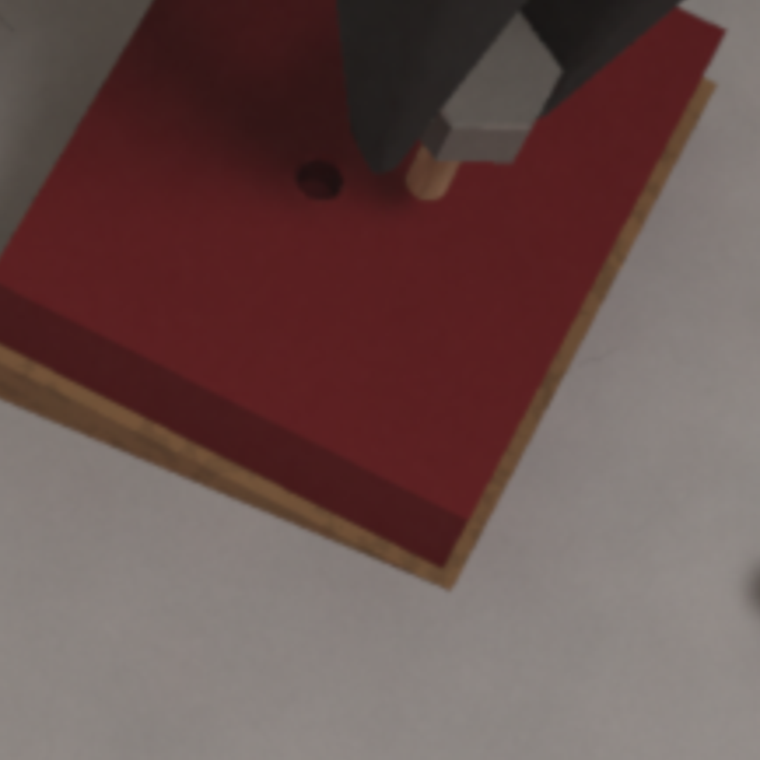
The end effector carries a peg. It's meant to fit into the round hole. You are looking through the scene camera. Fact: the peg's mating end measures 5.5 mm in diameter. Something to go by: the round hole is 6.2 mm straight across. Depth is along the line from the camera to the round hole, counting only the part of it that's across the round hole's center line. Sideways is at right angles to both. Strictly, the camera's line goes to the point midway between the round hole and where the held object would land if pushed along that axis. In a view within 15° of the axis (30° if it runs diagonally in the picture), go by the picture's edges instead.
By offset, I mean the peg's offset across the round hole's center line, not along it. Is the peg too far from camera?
No
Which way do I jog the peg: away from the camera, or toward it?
away
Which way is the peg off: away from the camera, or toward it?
toward
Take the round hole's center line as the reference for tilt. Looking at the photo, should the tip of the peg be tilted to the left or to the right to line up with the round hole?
To the right.
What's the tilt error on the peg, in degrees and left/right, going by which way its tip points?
2° left
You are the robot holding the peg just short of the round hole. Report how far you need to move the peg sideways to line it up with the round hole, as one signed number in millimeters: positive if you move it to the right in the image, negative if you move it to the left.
-13.4 mm
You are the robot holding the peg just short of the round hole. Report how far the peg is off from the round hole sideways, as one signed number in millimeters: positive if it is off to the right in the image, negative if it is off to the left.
+13.4 mm
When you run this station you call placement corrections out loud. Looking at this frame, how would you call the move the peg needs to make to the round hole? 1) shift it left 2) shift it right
1
